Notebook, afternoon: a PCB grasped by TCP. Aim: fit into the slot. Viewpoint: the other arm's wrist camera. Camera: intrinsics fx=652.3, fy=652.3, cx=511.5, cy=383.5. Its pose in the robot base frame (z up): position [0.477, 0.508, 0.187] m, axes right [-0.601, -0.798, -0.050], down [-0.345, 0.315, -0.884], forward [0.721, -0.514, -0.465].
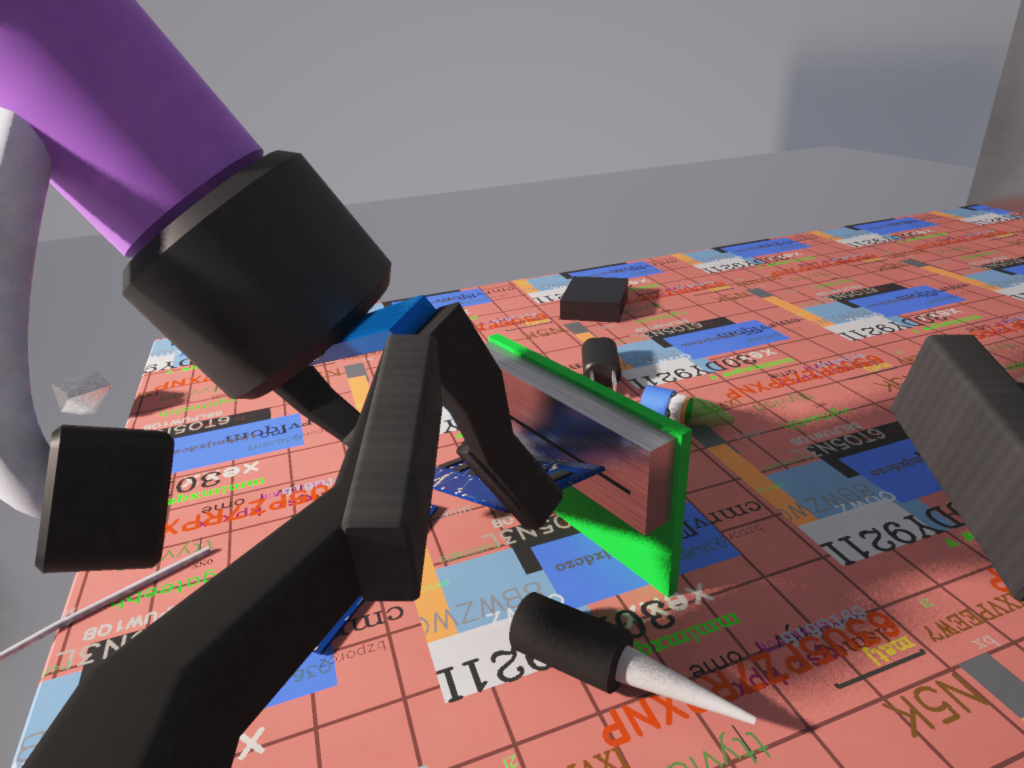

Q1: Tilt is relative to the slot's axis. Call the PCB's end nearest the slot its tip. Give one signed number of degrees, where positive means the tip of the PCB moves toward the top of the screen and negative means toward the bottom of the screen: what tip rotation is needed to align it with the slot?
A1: 3

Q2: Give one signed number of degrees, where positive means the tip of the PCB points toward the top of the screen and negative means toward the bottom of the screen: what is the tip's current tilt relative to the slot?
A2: -3

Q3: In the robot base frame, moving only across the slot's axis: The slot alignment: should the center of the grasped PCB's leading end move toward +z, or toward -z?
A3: +z

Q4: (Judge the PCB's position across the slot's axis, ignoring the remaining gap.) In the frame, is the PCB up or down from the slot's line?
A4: It's down from the line in the frame.

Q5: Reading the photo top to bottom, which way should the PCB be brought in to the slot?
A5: Toward the top

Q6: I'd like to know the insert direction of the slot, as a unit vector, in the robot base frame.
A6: [0.00, -1.00, 0.00]

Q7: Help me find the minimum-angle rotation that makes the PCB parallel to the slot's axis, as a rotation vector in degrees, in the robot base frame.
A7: [-1, 0, 4]

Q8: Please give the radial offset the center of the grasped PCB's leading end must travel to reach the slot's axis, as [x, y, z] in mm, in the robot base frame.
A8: [-0.4, 0.0, 4.7]

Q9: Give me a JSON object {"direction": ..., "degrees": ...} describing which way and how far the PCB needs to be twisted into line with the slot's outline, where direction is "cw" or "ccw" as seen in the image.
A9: {"direction": "cw", "degrees": 23}

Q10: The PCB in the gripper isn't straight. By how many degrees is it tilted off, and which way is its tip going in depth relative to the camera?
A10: 2°, tip toward the camera

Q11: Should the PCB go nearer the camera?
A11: Yes

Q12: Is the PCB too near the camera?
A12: No
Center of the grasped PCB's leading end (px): (537, 457)
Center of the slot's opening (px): (549, 441)
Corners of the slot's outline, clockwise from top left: (488, 400), (627, 488), (626, 493), (488, 404)
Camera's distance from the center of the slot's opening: 25.3 cm
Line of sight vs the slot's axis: 58°
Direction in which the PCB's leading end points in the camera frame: [0.83, -0.27, 0.48]
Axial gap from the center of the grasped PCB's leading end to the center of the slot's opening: 6 mm
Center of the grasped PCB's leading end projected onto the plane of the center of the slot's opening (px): (549, 451)
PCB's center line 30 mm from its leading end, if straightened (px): (472, 488)
